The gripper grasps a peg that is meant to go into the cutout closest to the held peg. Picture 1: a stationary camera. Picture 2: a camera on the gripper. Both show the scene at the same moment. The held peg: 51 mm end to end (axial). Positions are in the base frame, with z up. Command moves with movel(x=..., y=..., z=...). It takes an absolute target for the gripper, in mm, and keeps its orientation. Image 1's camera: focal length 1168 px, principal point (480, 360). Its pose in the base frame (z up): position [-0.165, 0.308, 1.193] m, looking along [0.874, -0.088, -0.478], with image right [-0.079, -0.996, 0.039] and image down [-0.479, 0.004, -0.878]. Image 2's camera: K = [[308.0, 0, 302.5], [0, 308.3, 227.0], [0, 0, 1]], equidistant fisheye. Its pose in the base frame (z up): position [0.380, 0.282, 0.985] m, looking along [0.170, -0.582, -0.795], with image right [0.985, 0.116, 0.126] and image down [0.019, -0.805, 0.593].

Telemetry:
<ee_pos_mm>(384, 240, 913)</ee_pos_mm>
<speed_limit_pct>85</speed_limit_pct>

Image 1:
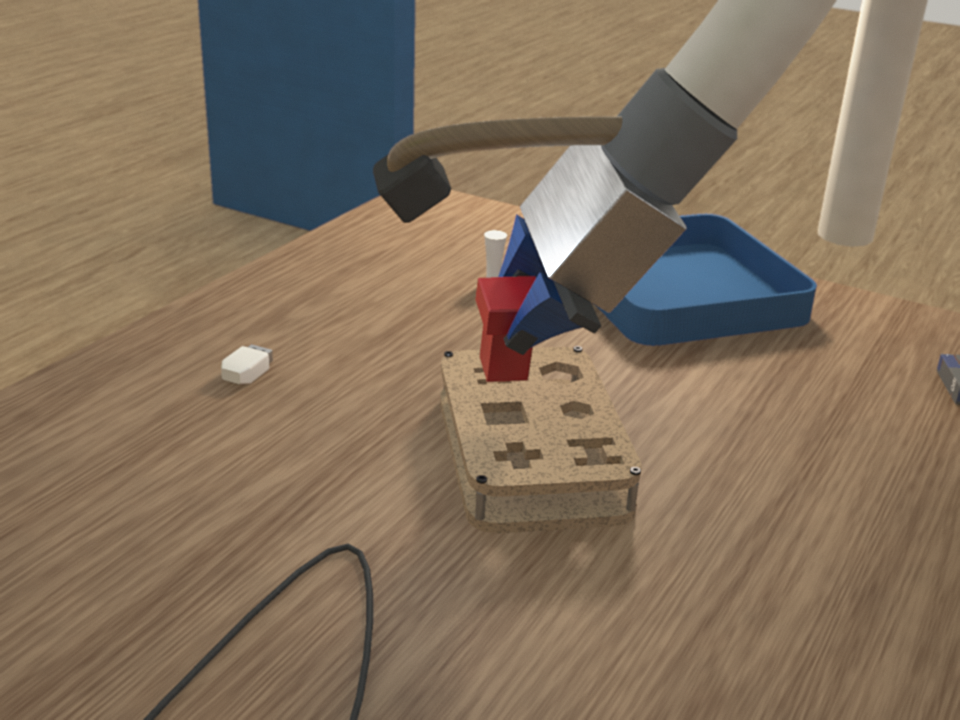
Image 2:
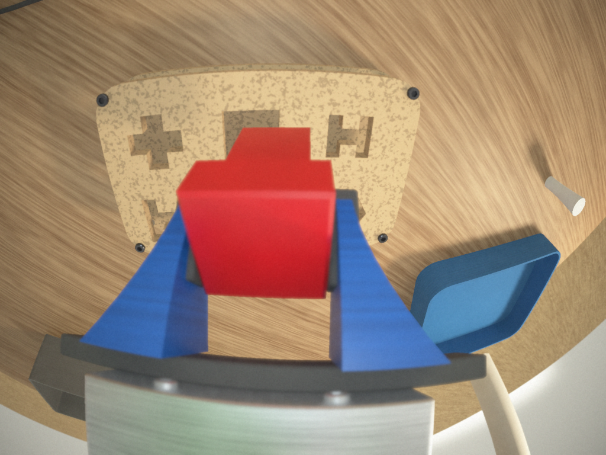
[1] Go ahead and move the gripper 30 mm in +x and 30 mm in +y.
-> movel(x=414, y=270, z=913)
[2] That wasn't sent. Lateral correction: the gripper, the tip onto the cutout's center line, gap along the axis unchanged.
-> movel(x=374, y=239, z=913)
